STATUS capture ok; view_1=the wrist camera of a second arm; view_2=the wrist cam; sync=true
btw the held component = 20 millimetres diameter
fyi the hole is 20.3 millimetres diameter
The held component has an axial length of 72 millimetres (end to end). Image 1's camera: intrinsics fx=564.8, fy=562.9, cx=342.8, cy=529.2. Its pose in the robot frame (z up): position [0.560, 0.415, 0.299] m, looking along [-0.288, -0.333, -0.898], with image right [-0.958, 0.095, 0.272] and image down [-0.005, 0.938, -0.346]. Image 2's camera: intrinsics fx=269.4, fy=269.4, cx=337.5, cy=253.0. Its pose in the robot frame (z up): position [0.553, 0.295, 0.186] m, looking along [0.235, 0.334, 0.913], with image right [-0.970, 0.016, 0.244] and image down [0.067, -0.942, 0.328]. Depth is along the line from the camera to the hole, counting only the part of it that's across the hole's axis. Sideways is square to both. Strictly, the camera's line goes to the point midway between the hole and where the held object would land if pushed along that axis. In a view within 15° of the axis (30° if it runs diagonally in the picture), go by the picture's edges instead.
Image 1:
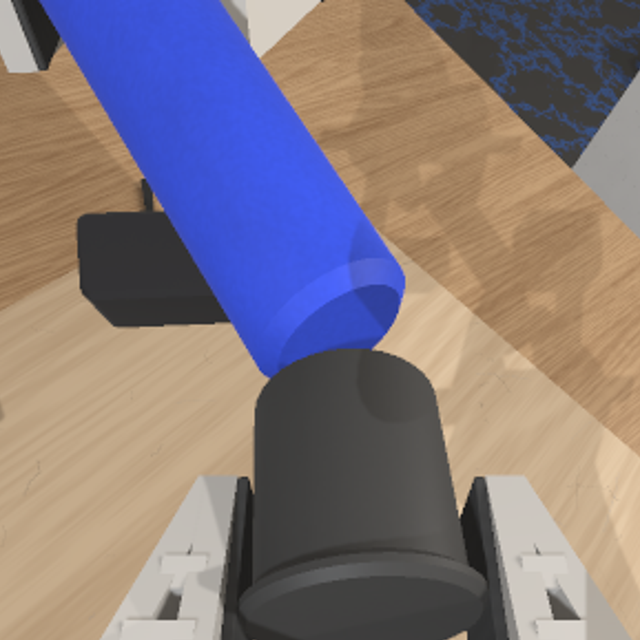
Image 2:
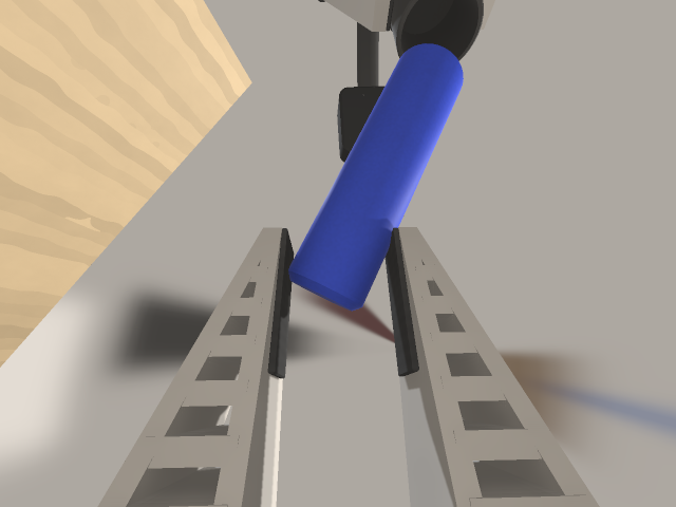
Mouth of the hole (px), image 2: [438, 32]

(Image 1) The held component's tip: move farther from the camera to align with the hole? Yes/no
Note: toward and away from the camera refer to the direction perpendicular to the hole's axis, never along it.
Yes
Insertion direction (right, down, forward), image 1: [0.07, 0.87, -0.48]
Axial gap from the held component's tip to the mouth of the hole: 4 mm
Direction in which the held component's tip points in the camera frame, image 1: [0.50, 0.85, -0.18]
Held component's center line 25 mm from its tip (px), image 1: [239, 181]
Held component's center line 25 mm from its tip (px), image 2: [396, 141]
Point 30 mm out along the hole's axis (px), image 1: [332, 262]

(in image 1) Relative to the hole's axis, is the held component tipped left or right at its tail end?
Left
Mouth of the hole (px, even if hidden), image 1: [345, 414]
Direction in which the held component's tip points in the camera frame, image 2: [0.43, -0.88, 0.20]
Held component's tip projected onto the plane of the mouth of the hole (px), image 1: [342, 365]
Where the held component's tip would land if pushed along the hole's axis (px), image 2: [427, 66]
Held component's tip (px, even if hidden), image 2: [429, 74]
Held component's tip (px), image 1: [339, 338]

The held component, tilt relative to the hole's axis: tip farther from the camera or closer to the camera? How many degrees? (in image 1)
18.3° farther

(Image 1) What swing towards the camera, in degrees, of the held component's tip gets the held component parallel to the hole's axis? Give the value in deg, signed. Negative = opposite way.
18.3

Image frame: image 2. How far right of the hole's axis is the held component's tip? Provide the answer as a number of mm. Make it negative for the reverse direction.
-5

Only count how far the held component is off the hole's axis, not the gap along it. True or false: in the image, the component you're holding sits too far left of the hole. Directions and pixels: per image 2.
True
